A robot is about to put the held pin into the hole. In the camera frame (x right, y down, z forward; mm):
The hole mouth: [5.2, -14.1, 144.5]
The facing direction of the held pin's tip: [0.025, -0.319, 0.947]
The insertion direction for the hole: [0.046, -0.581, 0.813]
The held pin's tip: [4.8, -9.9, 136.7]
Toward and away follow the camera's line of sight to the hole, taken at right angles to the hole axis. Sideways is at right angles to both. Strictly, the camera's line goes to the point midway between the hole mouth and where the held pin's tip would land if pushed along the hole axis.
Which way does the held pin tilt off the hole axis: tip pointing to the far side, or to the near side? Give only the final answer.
far side

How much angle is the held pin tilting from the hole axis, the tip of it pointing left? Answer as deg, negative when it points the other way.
0.9

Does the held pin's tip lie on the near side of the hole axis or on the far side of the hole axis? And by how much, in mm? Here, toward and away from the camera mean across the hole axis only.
near side, 1.1 mm
